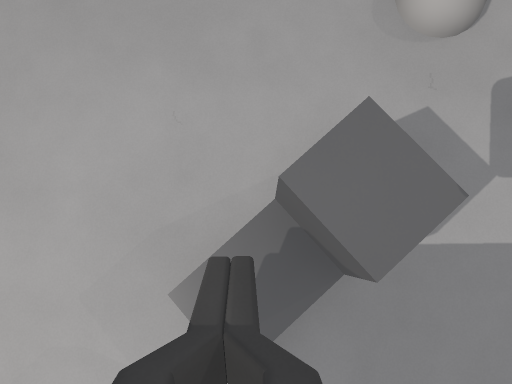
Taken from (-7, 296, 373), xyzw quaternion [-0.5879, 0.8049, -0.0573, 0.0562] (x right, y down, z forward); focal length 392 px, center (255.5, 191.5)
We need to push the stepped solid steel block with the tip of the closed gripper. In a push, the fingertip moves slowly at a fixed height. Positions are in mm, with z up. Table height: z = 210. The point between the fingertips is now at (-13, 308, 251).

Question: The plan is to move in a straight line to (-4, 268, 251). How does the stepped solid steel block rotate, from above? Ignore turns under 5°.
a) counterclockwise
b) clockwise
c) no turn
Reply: c

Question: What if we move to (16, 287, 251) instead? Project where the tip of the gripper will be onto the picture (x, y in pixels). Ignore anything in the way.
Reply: (267, 174)

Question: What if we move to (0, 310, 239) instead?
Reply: (216, 246)
